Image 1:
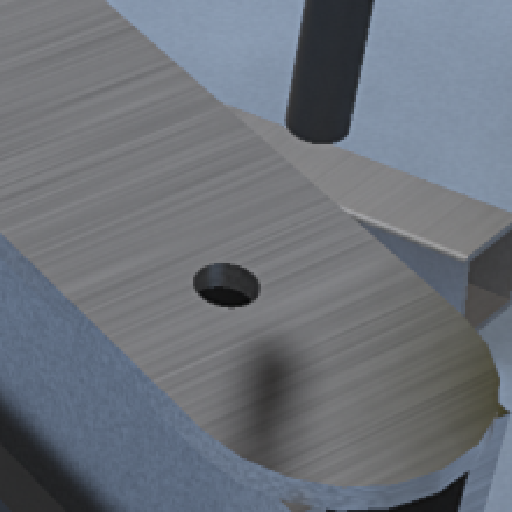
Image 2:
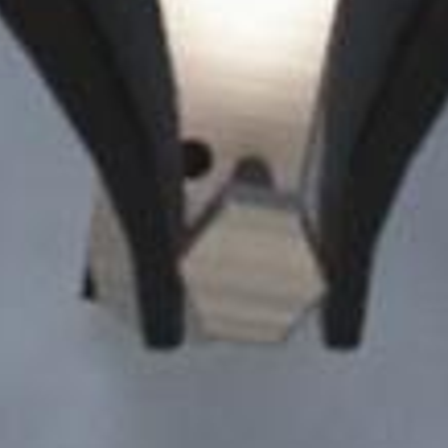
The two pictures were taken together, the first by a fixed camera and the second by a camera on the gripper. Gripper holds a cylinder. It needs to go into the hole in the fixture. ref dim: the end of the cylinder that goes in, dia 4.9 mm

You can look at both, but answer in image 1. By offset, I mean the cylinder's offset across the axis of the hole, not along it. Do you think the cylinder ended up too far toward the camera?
No
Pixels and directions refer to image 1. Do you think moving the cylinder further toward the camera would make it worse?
No
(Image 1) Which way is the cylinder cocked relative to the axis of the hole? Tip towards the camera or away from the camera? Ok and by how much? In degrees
0.0°
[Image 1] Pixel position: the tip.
(317, 123)
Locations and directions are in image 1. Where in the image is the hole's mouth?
(226, 285)
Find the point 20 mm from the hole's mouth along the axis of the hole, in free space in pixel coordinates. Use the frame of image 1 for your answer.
(261, 63)
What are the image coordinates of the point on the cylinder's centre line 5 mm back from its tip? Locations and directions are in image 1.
(327, 67)
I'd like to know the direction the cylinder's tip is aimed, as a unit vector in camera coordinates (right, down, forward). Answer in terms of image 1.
[-0.11, 0.66, 0.75]
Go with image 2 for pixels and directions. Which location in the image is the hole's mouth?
(192, 159)
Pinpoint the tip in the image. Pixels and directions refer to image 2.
(252, 177)
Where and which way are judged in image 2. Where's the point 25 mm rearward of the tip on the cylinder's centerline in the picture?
(252, 212)
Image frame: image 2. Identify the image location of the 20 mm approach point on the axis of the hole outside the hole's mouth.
(185, 182)
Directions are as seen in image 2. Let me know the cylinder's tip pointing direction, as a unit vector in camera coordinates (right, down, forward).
[-0.02, -0.29, 0.96]
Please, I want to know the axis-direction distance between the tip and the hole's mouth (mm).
12
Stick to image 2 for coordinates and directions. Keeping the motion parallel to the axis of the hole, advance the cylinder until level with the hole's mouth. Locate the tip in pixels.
(252, 164)
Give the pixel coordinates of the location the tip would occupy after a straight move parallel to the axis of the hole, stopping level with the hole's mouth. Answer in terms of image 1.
(295, 248)
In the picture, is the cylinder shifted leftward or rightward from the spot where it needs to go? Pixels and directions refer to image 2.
It's shifted rightward.
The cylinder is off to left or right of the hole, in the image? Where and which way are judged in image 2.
Right
